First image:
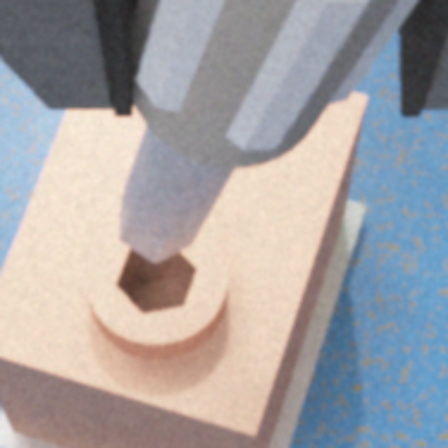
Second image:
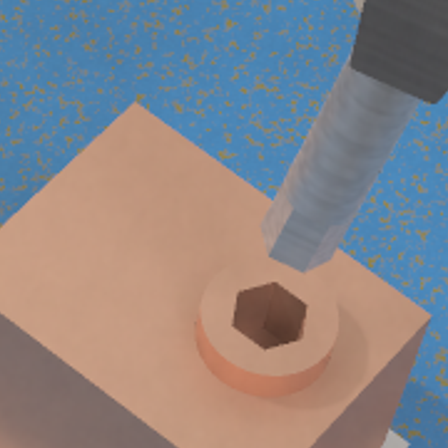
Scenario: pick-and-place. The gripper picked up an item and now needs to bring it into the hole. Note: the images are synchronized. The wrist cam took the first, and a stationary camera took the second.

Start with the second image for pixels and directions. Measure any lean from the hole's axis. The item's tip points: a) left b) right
a

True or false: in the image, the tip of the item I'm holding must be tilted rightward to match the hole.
True

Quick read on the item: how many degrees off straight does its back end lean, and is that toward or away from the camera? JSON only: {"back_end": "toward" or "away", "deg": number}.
{"back_end": "away", "deg": 10}

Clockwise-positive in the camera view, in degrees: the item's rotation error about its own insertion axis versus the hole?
-18°
